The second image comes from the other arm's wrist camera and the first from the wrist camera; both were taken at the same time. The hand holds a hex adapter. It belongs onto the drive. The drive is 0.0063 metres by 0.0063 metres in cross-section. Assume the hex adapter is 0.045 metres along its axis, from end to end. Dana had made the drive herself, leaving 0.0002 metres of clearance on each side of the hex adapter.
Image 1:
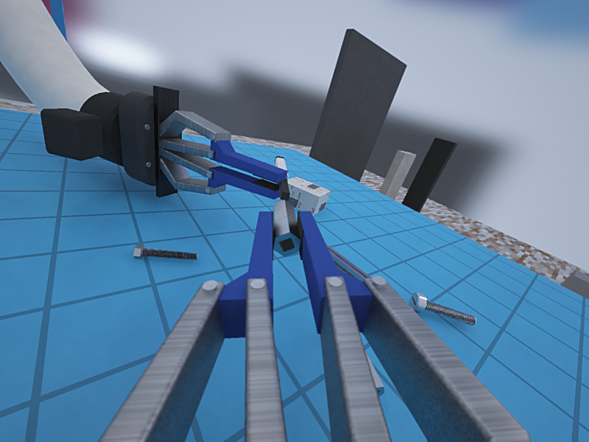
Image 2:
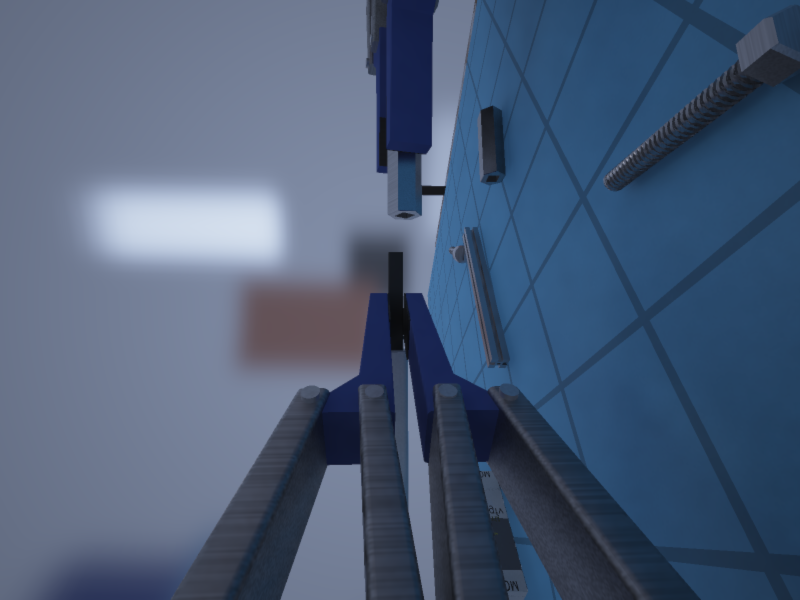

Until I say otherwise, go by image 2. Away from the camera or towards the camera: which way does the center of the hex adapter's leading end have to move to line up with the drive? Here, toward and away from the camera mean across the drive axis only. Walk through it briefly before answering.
Image 2: leading end at (404, 215), drive at (395, 253)
Image 1: leading end at (282, 209), drive at (285, 196)
Let g be the gap along the axis, d the offset away from image 2's camera, and s the offset to the right in image 2
s ≈ 4.2 mm
In image 2 it looks 16.5 mm out along the axis: 0.98 g - 0.19 d = 16.5
In image 1 it looks -3.0 mm across the axis (right is positive): 0.91 d - 0.41 s = -3.0
Solving: g = 16.6 mm, d = -1.4 mm
Answer: away

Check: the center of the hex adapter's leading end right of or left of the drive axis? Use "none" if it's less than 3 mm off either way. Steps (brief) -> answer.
Leading end at (404, 215), drive at (395, 253)
Gap along the axis ≈ 16.5 mm
Pushed straight on, it lands at (404, 252)
Its miss has a component of 9.5 px right
Scale that way ≈ 2.26 px/mm
Offset = 9.5 / 2.26 = 4.2 mm
Answer: right

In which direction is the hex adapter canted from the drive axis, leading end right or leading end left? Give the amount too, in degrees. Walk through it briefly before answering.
Leading end at (404, 215)
20 mm back along its center line: (404, 171)
If it were straight, that would be at (404, 171)
The difference has a component of 0.0 px right
At about 2.24 px/mm, that's 0.0 / 2.24 = 0.0 mm
Its back end leans asin(0.0 / 20) = 0° that way
Answer: 0°

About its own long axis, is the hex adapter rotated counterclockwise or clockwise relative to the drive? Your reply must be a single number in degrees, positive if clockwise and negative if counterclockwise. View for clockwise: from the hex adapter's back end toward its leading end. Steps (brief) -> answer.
Across its leading end, its midline runs from (392, 212) to (416, 218)
Matched to the drive, that would run from (389, 215) to (419, 215)
So it's rolled about 32° counterclockwise
Answer: -32
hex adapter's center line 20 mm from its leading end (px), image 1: (284, 223)
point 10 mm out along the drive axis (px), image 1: (285, 201)
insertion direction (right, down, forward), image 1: [-0.07, -0.44, 0.90]
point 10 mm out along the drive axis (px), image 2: (395, 231)
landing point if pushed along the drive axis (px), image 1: (281, 201)

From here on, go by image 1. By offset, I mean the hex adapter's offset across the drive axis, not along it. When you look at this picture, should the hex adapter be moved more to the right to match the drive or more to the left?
right

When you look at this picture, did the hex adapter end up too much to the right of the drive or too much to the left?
left
